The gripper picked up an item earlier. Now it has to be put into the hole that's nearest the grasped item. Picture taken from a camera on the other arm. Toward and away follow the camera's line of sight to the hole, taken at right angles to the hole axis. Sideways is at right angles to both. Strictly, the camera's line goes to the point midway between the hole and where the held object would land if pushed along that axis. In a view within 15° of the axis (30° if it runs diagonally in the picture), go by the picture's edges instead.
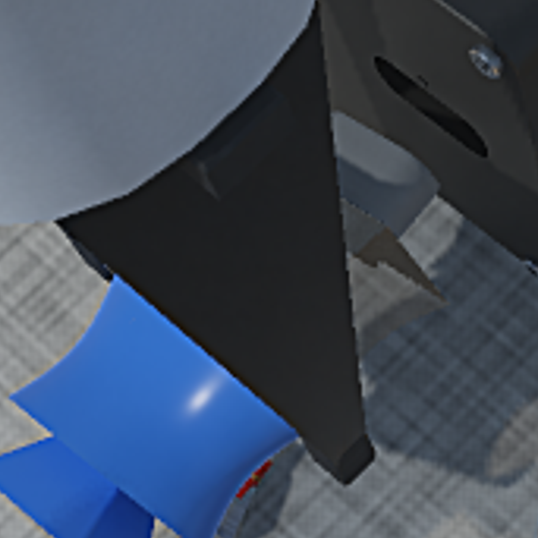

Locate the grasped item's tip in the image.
[385, 148]

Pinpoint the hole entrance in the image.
[430, 107]

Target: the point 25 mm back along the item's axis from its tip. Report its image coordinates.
[282, 269]

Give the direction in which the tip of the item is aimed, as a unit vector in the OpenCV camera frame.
[0.61, -0.77, 0.17]

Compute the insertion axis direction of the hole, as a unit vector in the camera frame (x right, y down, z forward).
[0.65, -0.73, 0.22]

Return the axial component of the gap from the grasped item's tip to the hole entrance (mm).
9.4

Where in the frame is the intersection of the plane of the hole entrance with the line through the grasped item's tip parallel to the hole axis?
[426, 107]

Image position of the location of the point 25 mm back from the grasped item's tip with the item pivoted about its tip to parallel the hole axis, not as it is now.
[275, 262]

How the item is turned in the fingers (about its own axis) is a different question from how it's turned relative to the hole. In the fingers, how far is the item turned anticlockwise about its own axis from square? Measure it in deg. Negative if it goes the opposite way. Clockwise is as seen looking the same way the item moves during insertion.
17

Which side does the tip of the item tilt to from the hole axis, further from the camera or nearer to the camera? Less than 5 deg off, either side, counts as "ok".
ok

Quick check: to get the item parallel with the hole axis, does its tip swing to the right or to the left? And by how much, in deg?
3 deg right

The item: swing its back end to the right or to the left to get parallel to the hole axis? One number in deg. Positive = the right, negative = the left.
-3

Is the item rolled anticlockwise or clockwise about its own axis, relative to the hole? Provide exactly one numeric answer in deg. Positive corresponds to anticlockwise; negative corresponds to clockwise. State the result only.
17

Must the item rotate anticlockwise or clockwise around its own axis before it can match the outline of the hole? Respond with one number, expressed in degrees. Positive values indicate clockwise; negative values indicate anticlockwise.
17
